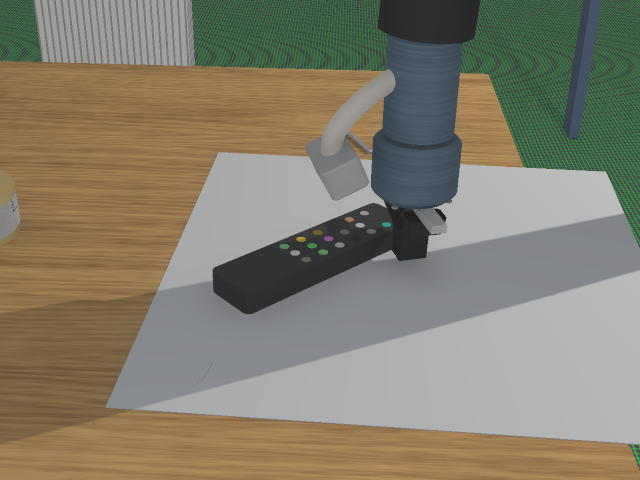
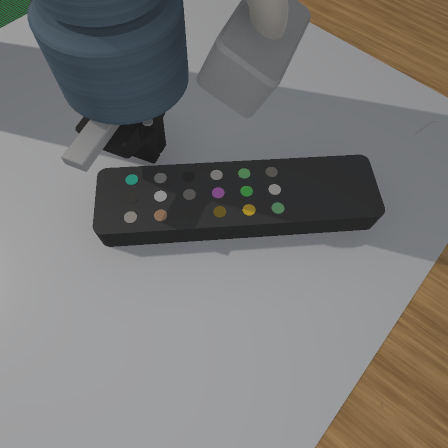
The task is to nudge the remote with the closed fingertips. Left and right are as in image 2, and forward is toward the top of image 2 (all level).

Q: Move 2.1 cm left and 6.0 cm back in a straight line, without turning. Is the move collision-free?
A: No.
